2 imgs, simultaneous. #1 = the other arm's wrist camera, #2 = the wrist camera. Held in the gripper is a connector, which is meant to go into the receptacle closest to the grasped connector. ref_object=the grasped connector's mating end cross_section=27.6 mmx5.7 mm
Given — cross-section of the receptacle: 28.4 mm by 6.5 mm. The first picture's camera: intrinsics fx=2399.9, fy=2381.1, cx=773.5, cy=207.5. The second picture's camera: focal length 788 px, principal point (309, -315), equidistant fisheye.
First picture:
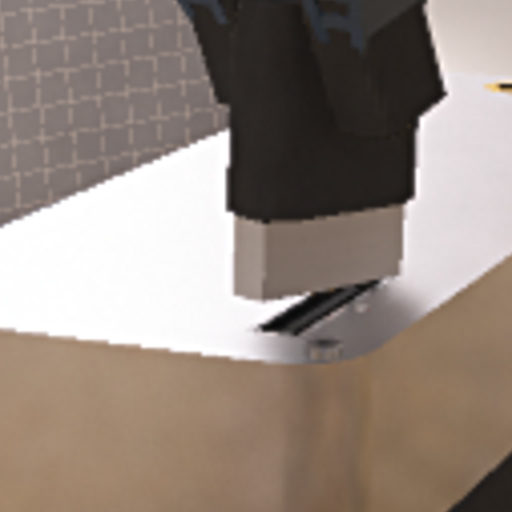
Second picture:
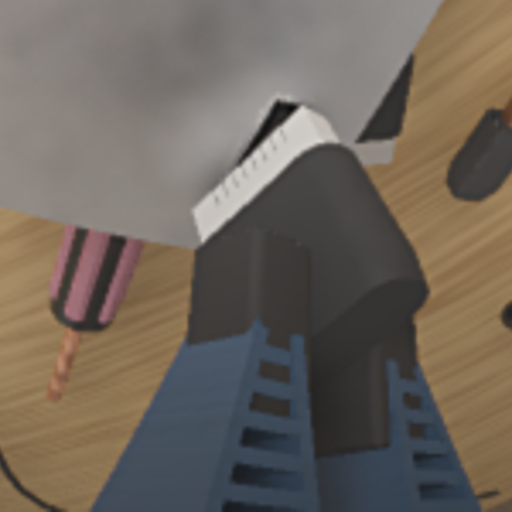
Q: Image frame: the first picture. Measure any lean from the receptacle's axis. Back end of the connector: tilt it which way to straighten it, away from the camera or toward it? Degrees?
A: Toward the camera, 4°
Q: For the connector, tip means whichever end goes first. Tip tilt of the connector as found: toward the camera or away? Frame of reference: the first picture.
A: As found, the tip is tilted 4° toward the camera.
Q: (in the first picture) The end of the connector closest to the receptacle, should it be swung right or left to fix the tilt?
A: It should be swung right.
